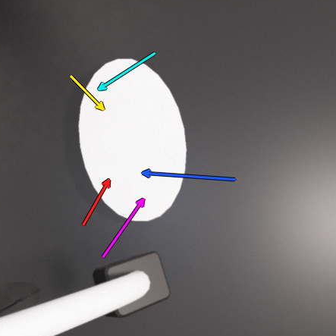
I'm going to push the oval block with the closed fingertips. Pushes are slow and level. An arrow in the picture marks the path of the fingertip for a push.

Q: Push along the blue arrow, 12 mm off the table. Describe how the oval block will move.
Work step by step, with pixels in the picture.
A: The push goes from (234, 179) to (143, 173).
In the picture, it goes mostly left.
The center of mass is at (133, 140).
The push's line passes below the center of mass.
Pushing left, below the center of mass, turns it clockwise.
Answer: It slides, and turns clockwise by about 20° (seen from above).
